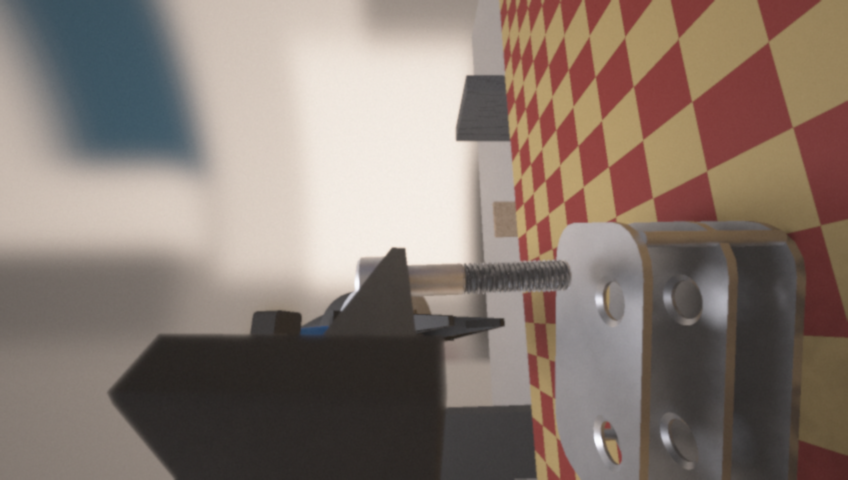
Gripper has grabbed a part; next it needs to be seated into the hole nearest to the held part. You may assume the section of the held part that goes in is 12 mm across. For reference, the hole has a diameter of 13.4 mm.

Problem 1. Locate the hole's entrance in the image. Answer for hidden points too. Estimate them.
(609, 300)

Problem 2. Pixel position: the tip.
(564, 274)

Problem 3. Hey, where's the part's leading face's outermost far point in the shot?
(557, 275)

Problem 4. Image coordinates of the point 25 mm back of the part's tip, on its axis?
(500, 277)

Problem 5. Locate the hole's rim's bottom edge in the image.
(610, 320)

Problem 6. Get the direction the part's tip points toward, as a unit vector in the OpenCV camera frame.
[1.00, -0.03, 0.08]

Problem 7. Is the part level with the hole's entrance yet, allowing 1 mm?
no

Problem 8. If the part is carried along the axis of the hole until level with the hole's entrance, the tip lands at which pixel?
(590, 274)

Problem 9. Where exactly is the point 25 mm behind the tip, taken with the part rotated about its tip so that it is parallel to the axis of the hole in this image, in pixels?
(499, 276)

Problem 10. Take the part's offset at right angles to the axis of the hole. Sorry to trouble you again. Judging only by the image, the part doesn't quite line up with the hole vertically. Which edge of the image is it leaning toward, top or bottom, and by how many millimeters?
Top, 9.6 mm

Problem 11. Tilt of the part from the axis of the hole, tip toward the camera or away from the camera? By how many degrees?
away, 2°

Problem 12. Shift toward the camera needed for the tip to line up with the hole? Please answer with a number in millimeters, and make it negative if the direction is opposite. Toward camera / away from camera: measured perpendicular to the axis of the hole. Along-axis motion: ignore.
11.2

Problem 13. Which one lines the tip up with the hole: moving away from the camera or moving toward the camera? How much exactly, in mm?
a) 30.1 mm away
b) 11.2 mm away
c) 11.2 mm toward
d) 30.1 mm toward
c
